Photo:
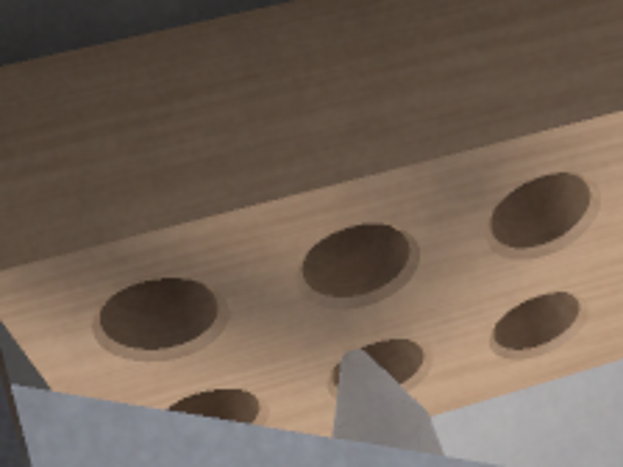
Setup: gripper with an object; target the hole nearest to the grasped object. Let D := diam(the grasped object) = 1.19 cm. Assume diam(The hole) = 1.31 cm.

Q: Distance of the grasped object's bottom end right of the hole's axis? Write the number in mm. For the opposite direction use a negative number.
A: -4.3

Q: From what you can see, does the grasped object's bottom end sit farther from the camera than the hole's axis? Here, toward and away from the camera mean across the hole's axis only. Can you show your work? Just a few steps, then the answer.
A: Tip at [353, 356], hole at [359, 268]
Gap along the axis ≈ 8.3 mm
Pushed straight in, it lands at [333, 300]
Its miss has a component of 22.5 px farther from the camera
Scale that way ≈ 5.18 px/mm
Offset = 22.5 / 5.18 = 4.3 mm
Answer: Yes

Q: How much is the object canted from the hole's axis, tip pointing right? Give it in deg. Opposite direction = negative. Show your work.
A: Tip at [353, 356]
10 mm back along its center line: [379, 427]
If it were straight, that would be at [379, 427]
The difference has a component of 0.1 px left
At about 8.59 px/mm, that's 0.1 / 8.59 = 0.0 mm
Its tail end leans asin(0.0 / 10) = 0° that way
Answer: 0

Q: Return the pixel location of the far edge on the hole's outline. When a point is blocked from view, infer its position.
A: [370, 299]

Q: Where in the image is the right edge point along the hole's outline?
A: [411, 251]

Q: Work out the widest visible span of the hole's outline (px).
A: 110 px

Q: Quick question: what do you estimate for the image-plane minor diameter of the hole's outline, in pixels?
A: 69 px

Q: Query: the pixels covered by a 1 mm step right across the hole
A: 8.5

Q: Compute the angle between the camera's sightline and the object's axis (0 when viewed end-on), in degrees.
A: 58°
